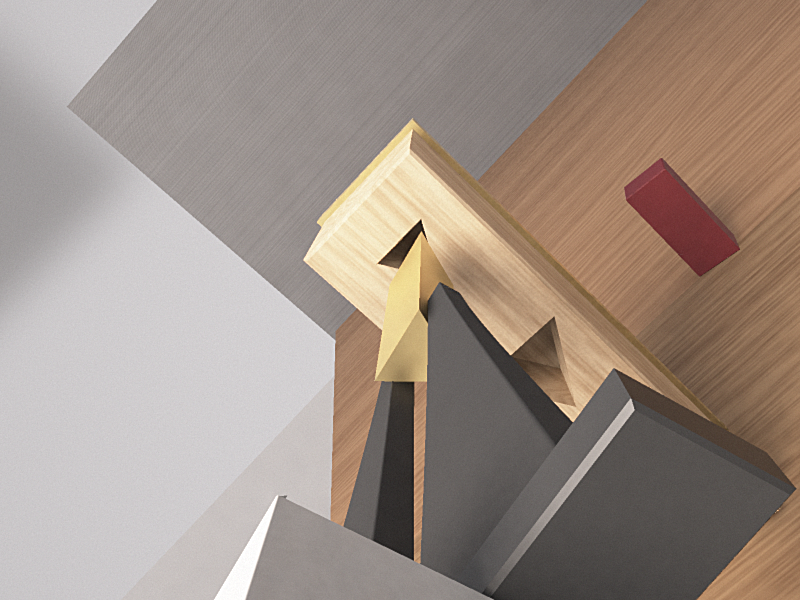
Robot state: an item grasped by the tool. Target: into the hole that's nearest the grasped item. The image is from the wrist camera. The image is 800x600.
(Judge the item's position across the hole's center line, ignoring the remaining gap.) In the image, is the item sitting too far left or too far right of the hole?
Right
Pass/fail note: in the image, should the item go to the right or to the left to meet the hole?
To the left
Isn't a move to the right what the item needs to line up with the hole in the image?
No
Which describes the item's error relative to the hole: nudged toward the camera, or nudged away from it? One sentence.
It's nudged away from the camera.
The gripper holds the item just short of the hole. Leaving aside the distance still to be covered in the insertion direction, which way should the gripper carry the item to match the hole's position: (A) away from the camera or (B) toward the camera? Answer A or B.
B
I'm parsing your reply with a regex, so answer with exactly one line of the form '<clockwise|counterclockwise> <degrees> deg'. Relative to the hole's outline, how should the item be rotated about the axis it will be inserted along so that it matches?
clockwise 14 deg
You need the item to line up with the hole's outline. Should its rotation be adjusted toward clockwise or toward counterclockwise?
It should be adjusted toward clockwise.
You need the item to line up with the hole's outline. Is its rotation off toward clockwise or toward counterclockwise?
It's off toward counterclockwise.
